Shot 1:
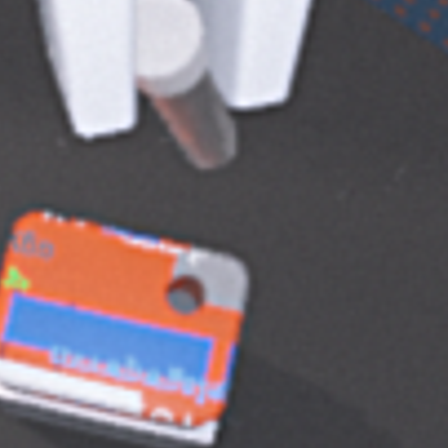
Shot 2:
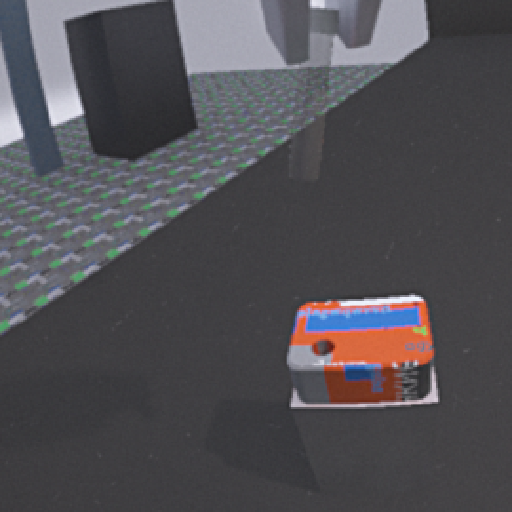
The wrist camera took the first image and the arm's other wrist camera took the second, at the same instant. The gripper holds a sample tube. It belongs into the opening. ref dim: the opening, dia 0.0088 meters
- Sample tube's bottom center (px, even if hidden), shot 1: (210,143)
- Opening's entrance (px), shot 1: (186,294)
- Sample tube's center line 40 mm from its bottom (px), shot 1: (162,48)
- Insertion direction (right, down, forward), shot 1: [-0.07, 0.25, 0.96]
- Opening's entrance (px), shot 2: (322,346)
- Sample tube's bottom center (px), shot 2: (303,177)
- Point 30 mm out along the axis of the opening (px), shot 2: (310,287)
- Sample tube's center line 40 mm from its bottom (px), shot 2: (318,27)
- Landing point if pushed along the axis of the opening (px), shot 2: (335,362)
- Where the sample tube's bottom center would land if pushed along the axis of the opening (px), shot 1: (169,252)
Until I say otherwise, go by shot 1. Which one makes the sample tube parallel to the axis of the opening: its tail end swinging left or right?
Right
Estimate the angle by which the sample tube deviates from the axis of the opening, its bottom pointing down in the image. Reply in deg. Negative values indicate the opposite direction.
-3
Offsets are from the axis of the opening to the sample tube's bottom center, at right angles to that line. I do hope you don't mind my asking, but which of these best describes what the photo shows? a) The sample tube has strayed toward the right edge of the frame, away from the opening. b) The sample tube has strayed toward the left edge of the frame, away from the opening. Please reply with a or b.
b
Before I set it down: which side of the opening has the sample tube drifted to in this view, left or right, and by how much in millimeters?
Left, 3.6 millimeters
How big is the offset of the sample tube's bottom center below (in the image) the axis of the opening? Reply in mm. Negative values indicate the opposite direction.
-9.2
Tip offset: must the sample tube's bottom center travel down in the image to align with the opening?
Yes
